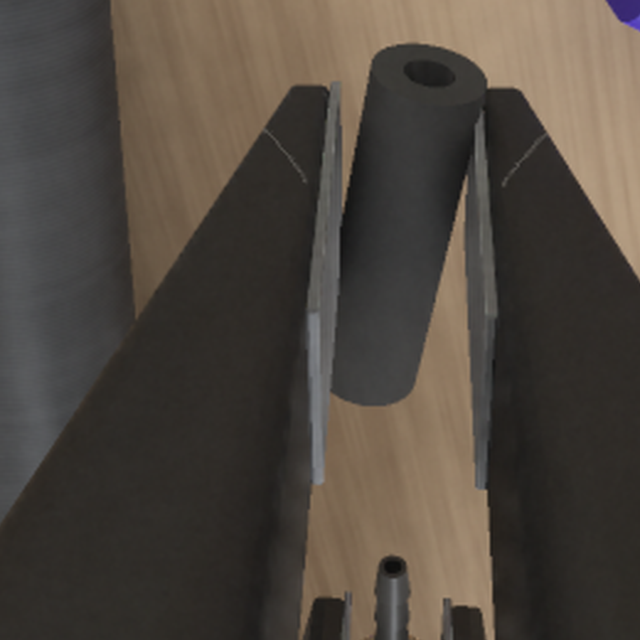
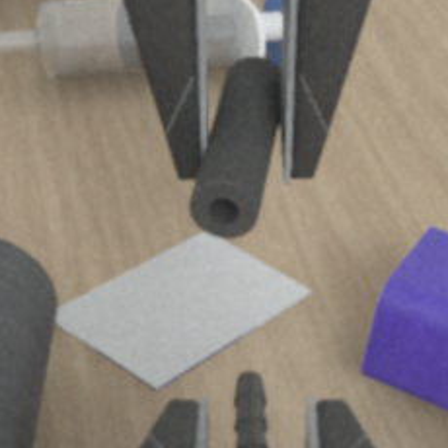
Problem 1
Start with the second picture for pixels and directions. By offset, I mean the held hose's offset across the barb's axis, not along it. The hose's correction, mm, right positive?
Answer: 2.9 mm
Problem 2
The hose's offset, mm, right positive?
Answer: -2.9 mm
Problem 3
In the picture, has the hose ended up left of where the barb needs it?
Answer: Yes
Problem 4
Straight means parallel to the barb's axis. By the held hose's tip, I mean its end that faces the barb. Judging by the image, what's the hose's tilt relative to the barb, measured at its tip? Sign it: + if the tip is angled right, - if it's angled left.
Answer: -9°
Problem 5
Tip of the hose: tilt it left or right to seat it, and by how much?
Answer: Right by 9°
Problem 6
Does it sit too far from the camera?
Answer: No.
